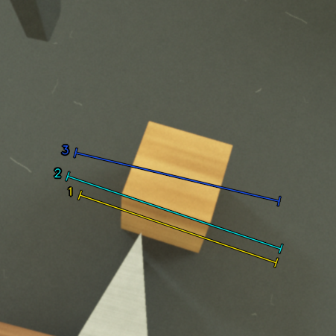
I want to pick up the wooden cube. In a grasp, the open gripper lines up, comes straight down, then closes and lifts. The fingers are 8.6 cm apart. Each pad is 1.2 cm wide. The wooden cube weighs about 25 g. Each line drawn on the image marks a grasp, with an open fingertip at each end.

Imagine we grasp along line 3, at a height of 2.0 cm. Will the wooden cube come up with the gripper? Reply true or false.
true
